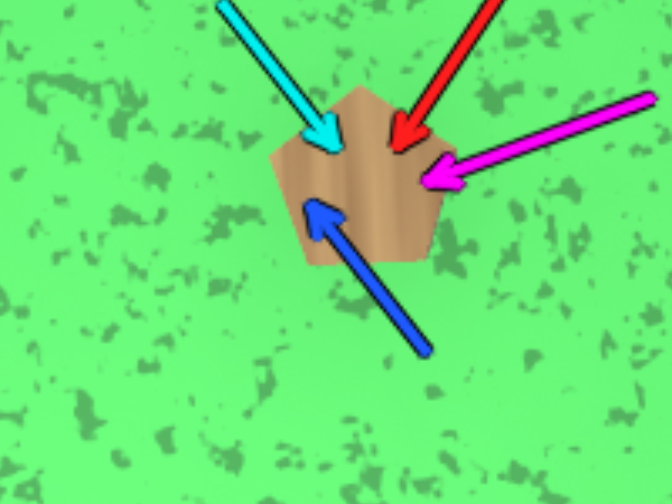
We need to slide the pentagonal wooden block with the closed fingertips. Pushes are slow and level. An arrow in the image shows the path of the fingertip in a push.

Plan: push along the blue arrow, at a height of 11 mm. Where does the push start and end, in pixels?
From [425, 351] to [311, 205]

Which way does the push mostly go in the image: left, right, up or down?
up

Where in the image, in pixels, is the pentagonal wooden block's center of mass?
[366, 184]

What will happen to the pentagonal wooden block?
It slides, and turns clockwise by about 35° (seen from above).
